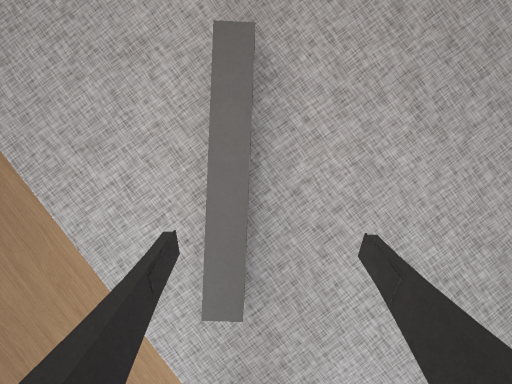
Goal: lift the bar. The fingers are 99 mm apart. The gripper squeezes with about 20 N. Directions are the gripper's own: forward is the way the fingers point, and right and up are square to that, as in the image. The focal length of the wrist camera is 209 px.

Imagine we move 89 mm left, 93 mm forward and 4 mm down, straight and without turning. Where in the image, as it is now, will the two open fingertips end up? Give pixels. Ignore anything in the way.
(115, 179) and (221, 181)

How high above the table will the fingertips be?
24 mm

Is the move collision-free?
No.
